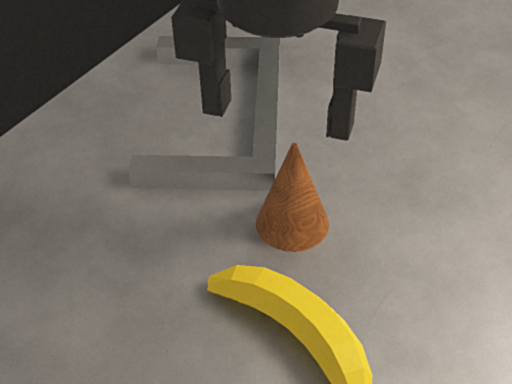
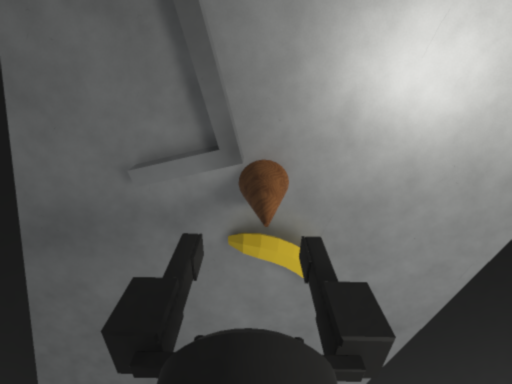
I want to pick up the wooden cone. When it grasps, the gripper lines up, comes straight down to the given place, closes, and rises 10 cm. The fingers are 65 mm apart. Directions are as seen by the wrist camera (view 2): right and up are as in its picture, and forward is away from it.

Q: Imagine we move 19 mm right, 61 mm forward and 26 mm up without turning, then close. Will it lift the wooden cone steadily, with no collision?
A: Yes
